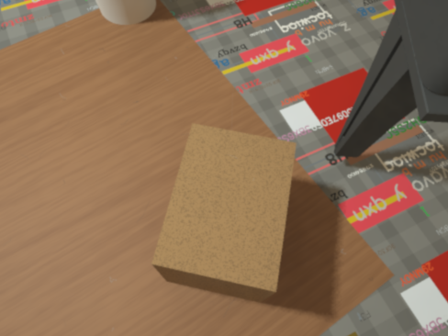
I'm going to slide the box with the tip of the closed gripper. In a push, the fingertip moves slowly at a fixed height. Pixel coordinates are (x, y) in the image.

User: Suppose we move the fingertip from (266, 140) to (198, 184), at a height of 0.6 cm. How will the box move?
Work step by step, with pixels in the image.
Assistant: In the image, it goes mostly left.
The center of mass is at (227, 216). Projected to the push's height, it's at (226, 227).
The push's line passes above the center of mass.
Pushing left, above the center of mass, turns it counterclockwise.
Answer: It slides, and turns counterclockwise by about 25° (seen from above).
